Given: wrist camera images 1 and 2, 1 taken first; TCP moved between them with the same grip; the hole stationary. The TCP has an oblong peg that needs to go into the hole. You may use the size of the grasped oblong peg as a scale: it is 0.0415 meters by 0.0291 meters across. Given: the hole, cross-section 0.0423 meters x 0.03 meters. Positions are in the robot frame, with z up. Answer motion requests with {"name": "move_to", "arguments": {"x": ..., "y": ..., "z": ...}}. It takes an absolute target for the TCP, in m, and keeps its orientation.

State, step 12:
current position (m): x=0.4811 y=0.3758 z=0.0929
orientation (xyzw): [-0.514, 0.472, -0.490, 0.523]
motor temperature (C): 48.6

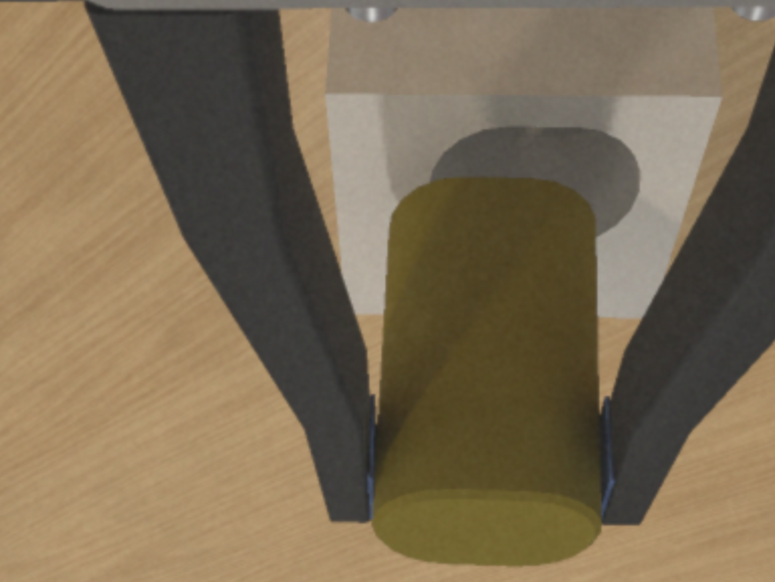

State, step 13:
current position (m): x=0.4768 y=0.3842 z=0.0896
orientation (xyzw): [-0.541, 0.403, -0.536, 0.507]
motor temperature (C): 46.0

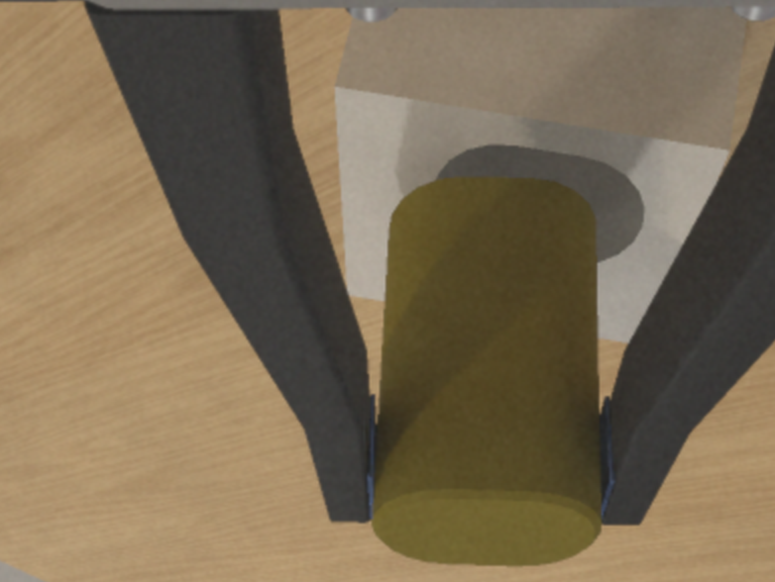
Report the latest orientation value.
[-0.541, 0.403, -0.536, 0.507]
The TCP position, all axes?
x=0.4768 y=0.3842 z=0.0896
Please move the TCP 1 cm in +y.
{"name": "move_to", "arguments": {"x": 0.4768, "y": 0.3942, "z": 0.0896}}
